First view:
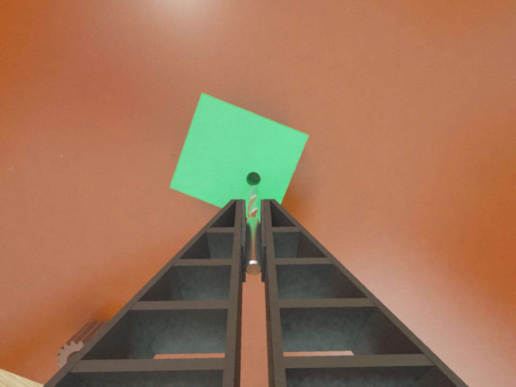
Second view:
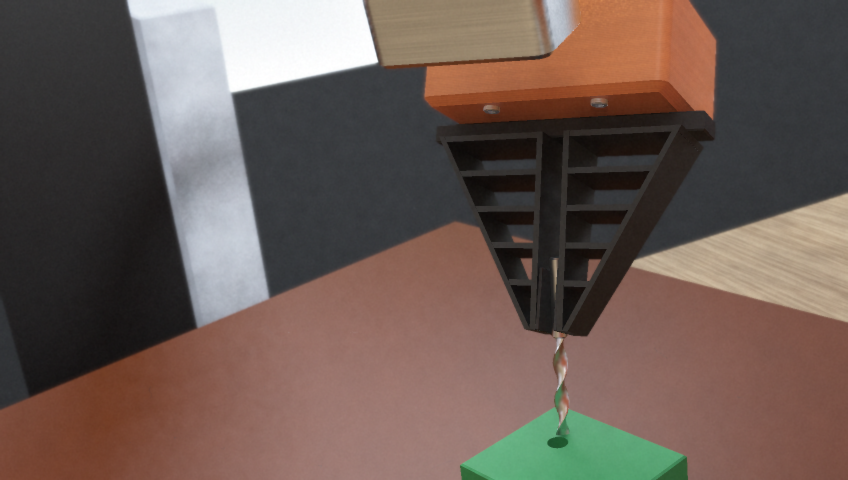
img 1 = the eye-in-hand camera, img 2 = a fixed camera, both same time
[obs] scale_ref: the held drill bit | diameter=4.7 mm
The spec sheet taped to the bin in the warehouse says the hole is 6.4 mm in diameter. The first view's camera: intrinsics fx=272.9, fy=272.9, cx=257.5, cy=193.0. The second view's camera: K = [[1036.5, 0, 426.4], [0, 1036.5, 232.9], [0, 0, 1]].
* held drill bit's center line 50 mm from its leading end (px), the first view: (253, 258)
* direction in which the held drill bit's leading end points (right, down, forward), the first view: [-0.02, -0.40, 0.92]
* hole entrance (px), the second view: (557, 442)
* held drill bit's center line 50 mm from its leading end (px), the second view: (557, 272)

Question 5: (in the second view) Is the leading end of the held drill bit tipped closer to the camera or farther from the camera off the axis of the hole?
closer
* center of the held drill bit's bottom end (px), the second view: (563, 433)
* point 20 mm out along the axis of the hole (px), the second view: (552, 384)

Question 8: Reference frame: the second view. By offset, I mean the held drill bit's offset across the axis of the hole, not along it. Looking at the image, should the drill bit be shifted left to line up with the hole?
Yes

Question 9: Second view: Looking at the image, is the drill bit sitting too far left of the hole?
No
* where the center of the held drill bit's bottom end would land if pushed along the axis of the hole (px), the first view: (253, 188)

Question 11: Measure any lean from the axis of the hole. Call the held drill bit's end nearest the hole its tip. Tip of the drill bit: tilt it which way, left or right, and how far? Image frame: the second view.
3° to the right

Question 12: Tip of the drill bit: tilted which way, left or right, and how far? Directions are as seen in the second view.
3° to the left

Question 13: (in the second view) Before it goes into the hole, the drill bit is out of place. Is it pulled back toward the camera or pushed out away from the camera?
Pushed out

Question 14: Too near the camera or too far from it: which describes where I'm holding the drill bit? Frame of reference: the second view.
Too far from it.
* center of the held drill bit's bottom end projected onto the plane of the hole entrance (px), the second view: (563, 435)
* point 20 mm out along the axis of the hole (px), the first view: (250, 184)
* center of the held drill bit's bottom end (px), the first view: (252, 188)
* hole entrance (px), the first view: (253, 179)
